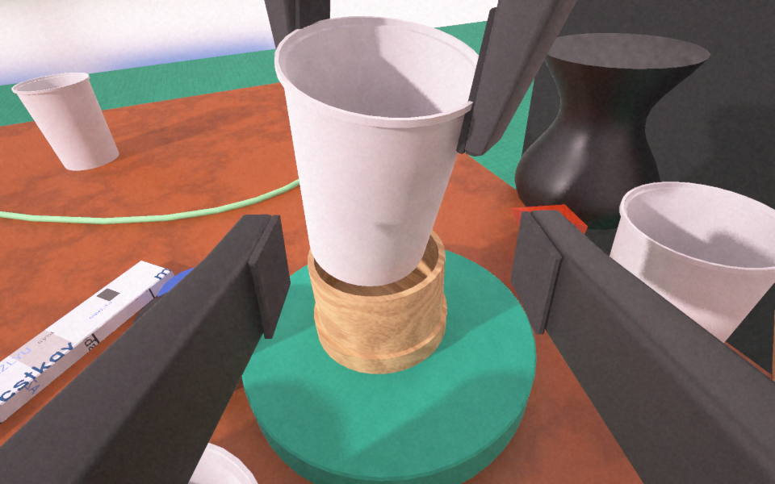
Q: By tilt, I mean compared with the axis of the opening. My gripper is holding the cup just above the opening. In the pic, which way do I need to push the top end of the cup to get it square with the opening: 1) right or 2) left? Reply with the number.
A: 2
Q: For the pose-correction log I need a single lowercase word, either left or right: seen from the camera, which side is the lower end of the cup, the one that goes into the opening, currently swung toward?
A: left
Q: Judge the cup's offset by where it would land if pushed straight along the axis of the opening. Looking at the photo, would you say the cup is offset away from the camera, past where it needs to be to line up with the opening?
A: Yes
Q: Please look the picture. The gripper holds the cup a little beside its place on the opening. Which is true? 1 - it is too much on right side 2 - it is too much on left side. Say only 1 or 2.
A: 2
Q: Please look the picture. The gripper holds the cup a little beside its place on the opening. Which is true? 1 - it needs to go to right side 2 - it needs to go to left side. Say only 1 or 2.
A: 1
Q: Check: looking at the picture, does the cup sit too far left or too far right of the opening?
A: Too far left
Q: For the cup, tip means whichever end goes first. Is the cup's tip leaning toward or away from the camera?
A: It's leaning away from the camera.
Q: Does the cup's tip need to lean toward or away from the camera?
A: It needs to lean toward the camera.
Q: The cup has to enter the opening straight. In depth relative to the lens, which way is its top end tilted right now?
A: Toward the lens
